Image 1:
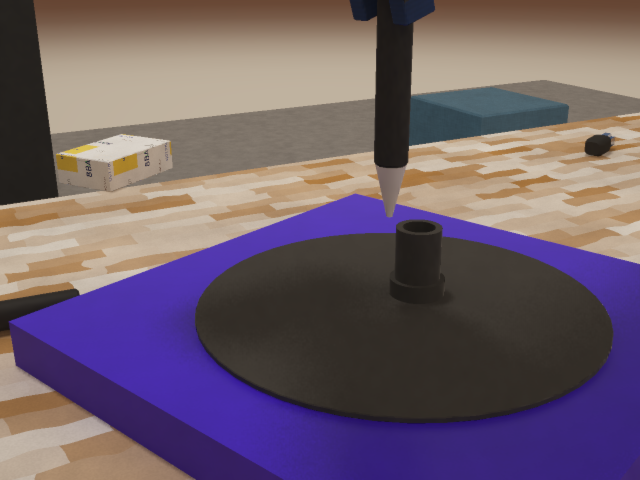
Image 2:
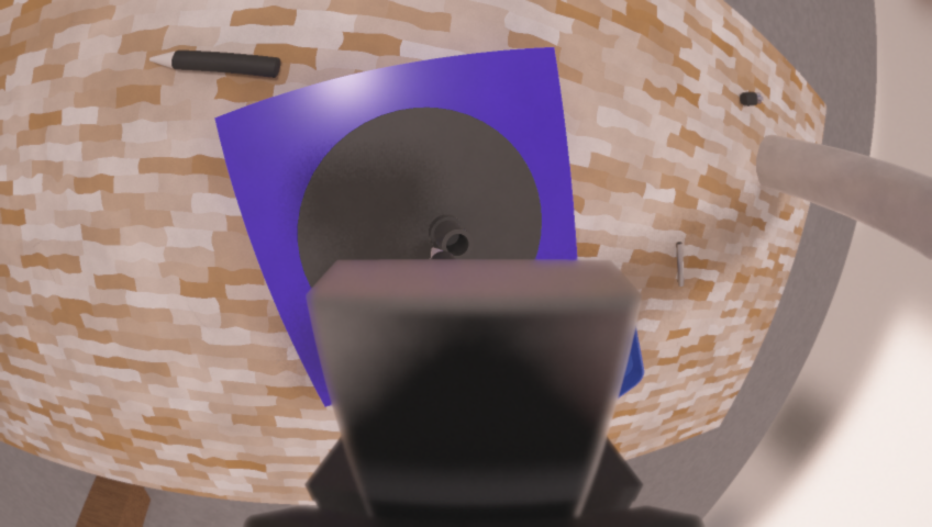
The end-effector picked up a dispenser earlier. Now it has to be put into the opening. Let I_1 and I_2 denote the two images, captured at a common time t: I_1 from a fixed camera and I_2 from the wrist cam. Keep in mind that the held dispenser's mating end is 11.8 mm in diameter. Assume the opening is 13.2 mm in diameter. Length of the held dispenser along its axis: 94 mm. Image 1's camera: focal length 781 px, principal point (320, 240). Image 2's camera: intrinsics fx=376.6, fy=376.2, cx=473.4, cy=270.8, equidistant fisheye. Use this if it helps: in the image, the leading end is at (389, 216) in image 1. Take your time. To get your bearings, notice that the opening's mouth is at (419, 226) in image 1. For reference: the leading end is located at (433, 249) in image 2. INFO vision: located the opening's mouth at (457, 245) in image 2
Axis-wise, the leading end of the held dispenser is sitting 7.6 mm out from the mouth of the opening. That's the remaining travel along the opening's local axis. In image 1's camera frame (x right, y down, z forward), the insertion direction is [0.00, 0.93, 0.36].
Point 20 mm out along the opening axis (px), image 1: (421, 178)
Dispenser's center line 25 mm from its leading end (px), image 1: (391, 152)
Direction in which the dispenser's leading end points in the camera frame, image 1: [0.00, 0.93, 0.36]
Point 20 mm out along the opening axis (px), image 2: (467, 256)
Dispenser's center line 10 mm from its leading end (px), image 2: (437, 255)
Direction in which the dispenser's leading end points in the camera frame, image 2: [-0.30, -0.36, 0.88]
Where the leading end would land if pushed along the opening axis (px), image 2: (430, 245)
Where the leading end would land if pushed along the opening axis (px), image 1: (388, 234)
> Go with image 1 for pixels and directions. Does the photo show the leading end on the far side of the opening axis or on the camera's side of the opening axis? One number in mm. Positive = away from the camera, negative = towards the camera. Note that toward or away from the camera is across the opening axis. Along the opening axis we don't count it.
-10.2
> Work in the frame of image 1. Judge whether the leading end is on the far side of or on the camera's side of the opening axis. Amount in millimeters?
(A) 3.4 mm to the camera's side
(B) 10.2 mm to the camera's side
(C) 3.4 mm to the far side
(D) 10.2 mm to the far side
B
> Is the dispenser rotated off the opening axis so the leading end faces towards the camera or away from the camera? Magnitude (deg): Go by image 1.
0 degrees
